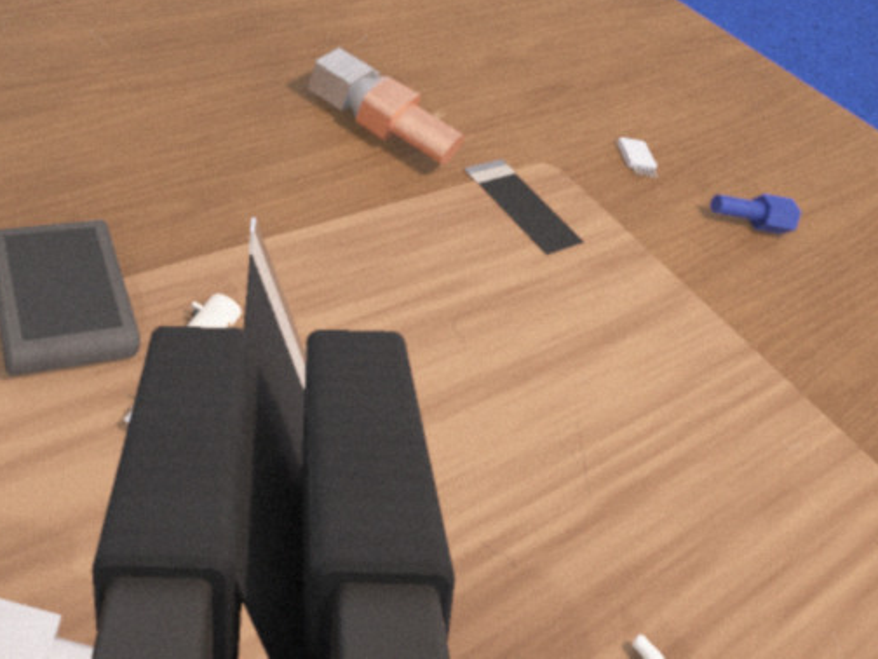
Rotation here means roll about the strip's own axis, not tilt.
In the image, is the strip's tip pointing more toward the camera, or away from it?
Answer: away

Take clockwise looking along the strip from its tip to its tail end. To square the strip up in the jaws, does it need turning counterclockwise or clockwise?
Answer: counterclockwise

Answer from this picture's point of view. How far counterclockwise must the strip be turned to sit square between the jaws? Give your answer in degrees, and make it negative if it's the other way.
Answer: -19.1

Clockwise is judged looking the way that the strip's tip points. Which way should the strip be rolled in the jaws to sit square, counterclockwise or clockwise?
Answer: clockwise
